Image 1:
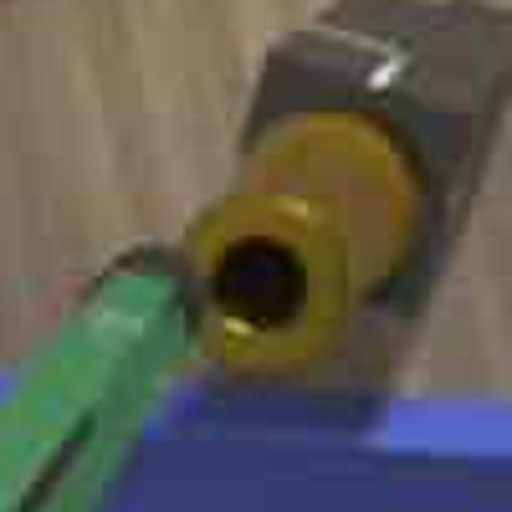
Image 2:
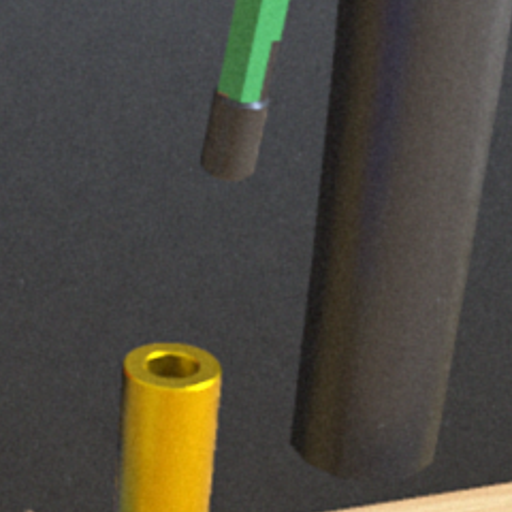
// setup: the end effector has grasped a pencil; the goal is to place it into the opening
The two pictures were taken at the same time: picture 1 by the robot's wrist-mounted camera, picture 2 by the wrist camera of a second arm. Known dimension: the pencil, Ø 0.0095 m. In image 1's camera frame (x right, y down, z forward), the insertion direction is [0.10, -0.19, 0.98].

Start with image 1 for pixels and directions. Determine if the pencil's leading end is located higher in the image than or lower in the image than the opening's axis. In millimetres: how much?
7.3 mm higher
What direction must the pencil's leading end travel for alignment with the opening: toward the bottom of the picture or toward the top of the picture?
Down
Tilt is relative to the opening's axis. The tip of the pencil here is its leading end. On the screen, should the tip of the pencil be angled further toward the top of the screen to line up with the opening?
Yes
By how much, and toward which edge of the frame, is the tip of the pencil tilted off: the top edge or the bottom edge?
4.7° toward the bottom edge
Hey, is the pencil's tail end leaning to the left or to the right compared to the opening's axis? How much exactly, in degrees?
6.7° right
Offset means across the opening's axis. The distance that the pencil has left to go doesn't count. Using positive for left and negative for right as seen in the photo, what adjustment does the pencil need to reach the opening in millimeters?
-2.0 mm
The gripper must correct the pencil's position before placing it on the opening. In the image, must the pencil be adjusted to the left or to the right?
To the right
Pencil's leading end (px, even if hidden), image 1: (155, 297)
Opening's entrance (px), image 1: (259, 284)
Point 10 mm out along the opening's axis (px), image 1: (240, 306)
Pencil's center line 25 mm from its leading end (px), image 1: (117, 346)
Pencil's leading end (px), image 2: (225, 170)
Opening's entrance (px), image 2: (171, 365)
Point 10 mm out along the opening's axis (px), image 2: (175, 316)
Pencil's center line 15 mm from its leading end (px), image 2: (242, 90)
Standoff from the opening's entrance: 37.2 mm
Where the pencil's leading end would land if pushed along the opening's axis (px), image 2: (208, 358)
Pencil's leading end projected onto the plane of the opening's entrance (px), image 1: (238, 213)
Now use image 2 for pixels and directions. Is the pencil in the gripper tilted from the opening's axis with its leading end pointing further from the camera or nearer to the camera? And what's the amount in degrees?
5.4° further
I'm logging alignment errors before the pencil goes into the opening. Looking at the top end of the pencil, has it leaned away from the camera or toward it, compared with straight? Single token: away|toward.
toward
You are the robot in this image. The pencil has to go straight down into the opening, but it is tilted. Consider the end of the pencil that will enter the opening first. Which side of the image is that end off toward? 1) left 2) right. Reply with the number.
1
